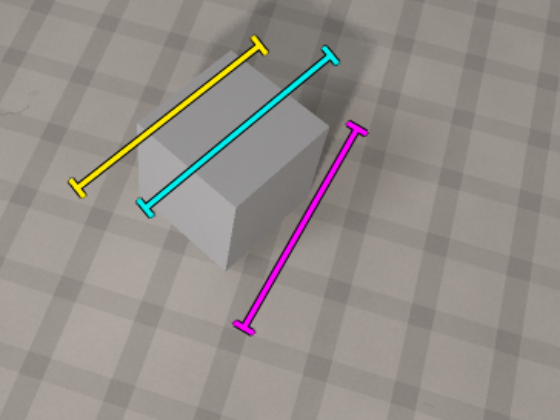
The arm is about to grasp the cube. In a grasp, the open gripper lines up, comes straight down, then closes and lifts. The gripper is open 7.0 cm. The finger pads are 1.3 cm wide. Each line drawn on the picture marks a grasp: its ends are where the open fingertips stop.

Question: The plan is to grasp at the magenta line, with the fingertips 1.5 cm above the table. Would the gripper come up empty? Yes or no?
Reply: Yes
